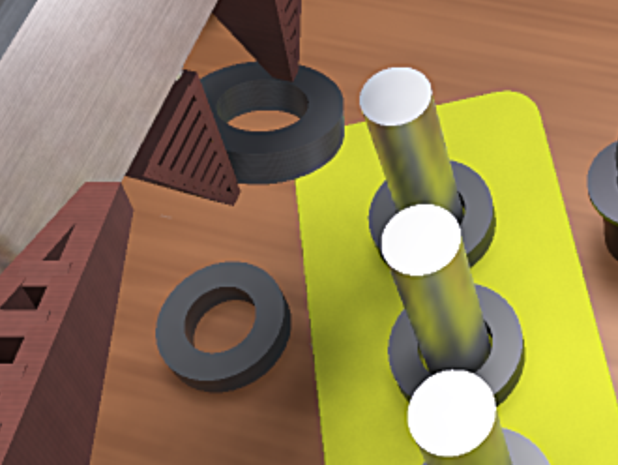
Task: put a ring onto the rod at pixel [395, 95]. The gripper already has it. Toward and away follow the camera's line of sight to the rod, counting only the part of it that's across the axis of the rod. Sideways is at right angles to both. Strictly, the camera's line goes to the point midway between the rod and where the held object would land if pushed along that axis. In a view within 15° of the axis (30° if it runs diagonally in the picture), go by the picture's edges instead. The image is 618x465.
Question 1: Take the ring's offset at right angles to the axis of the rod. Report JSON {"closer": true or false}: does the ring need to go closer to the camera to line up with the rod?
{"closer": false}
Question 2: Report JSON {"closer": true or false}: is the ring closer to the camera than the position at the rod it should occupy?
{"closer": true}
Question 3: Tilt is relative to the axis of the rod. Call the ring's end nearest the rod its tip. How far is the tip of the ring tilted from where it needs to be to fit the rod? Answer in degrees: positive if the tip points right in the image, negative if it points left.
-16°
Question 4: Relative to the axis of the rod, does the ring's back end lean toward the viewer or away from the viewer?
away
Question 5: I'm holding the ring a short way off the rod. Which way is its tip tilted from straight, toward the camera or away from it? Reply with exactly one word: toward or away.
toward
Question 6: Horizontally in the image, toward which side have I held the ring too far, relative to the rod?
The left.
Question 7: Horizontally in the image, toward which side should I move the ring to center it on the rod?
The right.
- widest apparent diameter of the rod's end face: 73 px
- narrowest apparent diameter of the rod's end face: 57 px
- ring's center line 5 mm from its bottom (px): (263, 117)
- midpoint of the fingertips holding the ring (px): (257, 133)
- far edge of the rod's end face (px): (384, 69)
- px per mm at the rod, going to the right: 4.2
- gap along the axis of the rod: 14.4 mm
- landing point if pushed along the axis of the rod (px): (281, 171)
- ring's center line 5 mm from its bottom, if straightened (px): (258, 122)
